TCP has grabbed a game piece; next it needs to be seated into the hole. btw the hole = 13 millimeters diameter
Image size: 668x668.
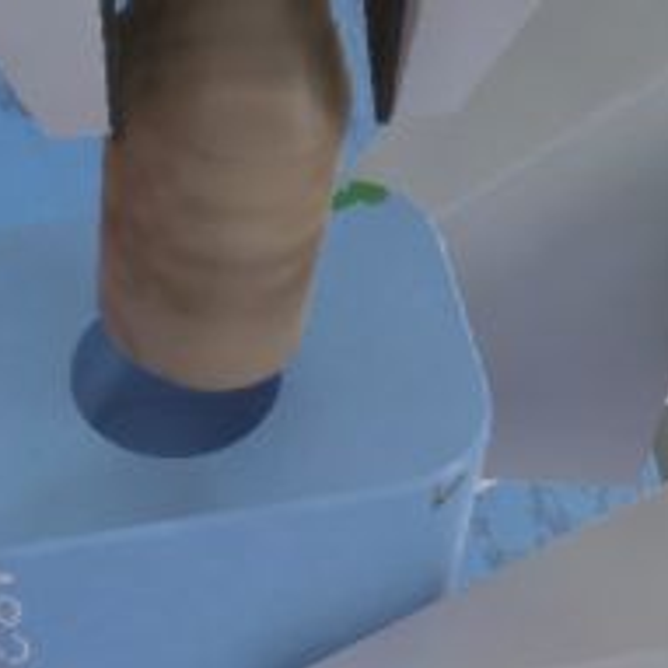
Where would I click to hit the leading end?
(200, 313)
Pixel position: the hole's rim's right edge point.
(281, 369)
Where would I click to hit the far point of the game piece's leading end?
(197, 240)
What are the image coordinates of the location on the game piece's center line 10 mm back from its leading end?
(224, 127)
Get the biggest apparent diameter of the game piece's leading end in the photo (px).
195 px
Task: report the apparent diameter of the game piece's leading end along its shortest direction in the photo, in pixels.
146 px
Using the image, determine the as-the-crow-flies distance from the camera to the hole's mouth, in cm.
9.5 cm
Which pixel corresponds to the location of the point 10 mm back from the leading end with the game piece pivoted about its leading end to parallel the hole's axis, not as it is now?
(196, 124)
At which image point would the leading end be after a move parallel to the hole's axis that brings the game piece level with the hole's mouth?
(201, 357)
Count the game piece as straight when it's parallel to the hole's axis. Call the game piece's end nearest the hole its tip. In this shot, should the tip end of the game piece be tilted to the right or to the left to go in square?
It should be tilted to the right.
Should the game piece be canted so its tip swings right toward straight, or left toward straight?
Right
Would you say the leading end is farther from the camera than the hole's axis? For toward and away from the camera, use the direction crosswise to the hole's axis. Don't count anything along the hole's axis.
yes
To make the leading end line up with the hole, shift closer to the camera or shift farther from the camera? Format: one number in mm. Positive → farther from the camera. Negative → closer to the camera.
-1.1
